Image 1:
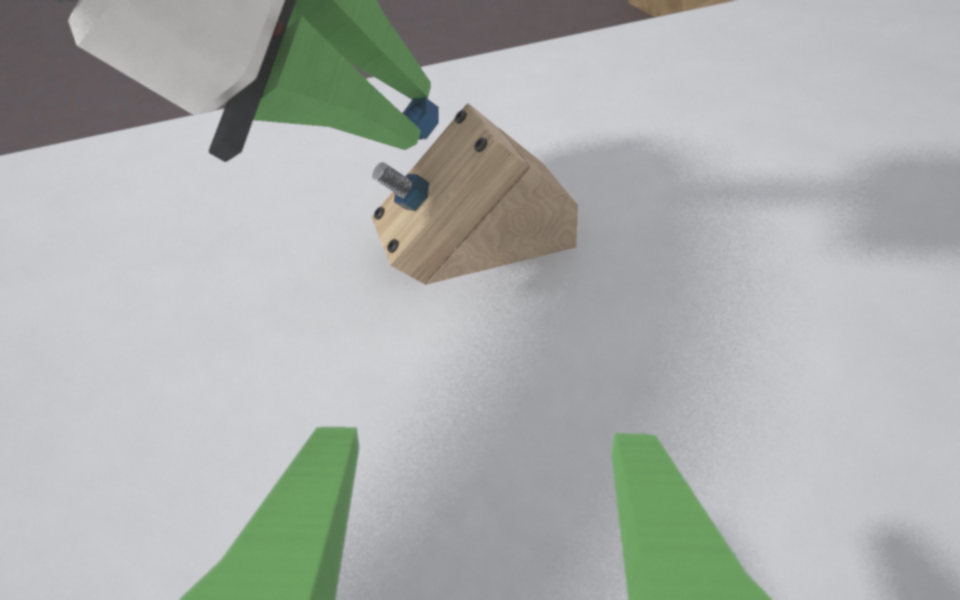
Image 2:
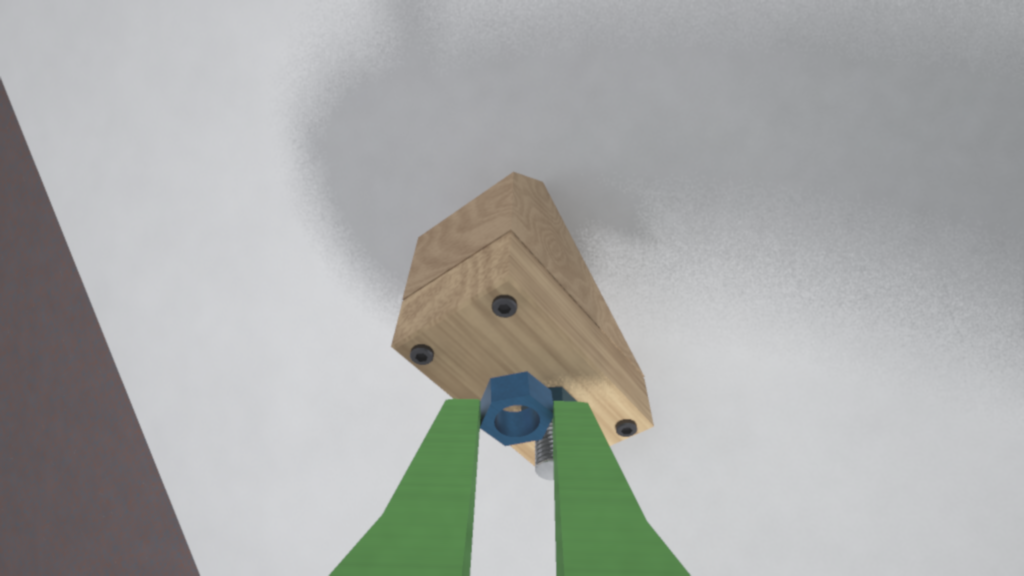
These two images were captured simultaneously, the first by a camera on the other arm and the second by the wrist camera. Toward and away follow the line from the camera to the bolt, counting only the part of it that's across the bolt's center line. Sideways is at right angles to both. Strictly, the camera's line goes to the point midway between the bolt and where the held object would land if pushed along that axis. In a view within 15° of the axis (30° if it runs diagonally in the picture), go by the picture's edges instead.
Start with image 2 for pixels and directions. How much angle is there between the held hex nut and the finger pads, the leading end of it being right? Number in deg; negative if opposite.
-5

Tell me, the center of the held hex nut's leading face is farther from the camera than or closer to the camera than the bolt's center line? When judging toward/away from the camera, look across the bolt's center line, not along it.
Closer

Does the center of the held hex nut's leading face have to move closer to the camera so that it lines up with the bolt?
No

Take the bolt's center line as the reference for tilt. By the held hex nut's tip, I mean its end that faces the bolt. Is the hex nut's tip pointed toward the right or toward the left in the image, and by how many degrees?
Toward the left, 5°

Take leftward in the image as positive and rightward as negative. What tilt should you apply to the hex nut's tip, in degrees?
-5°

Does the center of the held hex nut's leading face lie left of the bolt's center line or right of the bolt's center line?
Left
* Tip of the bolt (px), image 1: [378, 170]
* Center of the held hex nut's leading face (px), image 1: [426, 123]
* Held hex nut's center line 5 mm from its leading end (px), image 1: [416, 116]
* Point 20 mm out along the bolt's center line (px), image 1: [335, 142]
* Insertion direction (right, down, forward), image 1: [0.68, 0.39, 0.61]
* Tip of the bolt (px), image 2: [551, 471]
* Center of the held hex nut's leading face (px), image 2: [514, 396]
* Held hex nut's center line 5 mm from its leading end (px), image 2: [516, 414]
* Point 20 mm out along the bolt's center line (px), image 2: [554, 553]
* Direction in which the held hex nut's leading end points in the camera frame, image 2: [-0.06, -0.58, 0.82]
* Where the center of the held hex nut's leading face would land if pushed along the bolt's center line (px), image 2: [515, 389]
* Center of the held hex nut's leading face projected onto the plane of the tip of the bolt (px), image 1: [430, 126]

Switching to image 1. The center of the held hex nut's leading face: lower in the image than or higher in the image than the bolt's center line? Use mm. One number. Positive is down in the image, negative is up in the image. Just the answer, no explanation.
-24.0

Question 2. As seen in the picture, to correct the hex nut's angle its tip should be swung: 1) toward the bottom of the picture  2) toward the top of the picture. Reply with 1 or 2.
1

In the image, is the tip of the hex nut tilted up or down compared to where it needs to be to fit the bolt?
up
